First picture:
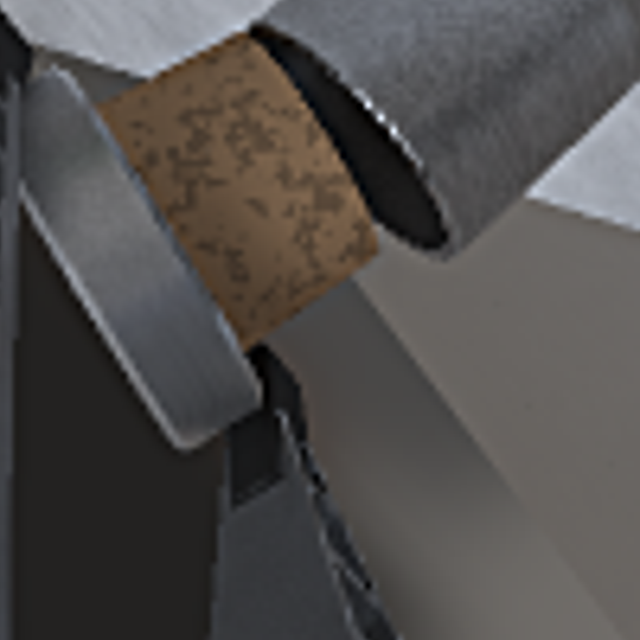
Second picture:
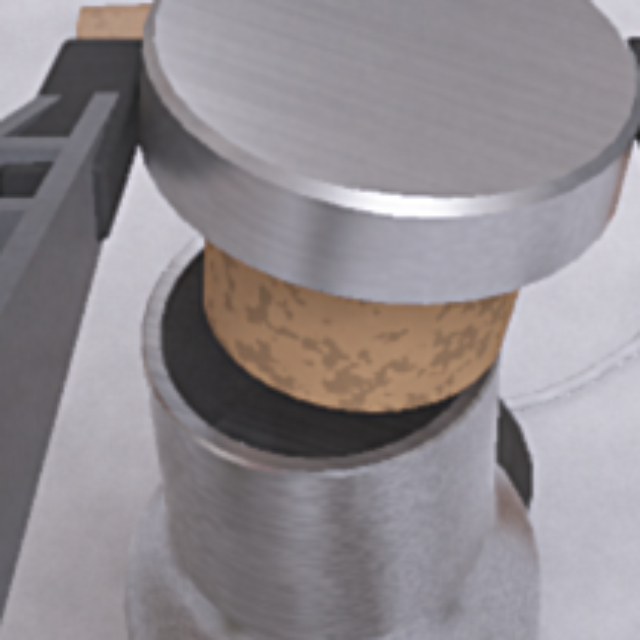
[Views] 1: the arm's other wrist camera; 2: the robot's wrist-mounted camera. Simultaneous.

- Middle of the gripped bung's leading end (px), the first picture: (306, 144)
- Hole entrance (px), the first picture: (347, 146)
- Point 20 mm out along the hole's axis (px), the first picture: (222, 257)
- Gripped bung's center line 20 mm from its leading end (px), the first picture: (161, 234)
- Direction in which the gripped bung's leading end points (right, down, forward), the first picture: [0.85, -0.51, 0.12]
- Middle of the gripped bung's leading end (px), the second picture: (357, 298)
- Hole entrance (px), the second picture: (322, 322)
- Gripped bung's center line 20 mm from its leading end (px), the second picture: (381, 143)
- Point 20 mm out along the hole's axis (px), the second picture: (316, 189)
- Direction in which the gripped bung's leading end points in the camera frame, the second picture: [-0.14, 0.81, 0.57]
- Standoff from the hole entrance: 4 mm
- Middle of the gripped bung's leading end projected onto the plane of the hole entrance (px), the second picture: (357, 322)
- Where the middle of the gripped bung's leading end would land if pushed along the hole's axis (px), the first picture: (330, 123)
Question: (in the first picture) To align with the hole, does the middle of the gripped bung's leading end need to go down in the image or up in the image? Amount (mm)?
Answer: 3 mm down
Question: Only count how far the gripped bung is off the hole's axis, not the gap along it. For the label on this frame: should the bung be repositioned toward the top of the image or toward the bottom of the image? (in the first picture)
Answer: Bottom
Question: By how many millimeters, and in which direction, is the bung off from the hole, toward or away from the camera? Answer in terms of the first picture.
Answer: 1 mm toward the camera
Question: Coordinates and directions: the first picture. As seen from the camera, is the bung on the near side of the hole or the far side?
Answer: near
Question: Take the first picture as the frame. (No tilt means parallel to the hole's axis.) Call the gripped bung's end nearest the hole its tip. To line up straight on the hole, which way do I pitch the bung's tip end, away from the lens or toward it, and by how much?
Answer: Away from the lens, 4°
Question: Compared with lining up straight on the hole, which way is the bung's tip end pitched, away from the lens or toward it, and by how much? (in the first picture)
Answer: Toward the lens, 4°
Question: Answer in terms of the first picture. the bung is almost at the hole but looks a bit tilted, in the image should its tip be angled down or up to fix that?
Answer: its tip should be angled up.
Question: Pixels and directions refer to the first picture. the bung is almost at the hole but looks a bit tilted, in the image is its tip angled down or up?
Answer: its tip is angled down.
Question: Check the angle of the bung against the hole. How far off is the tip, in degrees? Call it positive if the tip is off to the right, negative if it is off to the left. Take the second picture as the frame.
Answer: -8°
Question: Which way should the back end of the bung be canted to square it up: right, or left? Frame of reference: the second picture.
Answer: It should be canted left.
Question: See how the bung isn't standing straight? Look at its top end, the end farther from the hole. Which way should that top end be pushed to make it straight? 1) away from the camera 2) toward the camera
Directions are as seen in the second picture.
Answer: 2
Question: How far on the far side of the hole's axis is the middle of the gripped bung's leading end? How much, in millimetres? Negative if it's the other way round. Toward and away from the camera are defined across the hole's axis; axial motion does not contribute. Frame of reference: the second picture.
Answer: 0
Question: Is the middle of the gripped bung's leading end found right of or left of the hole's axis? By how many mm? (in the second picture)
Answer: 4 mm right
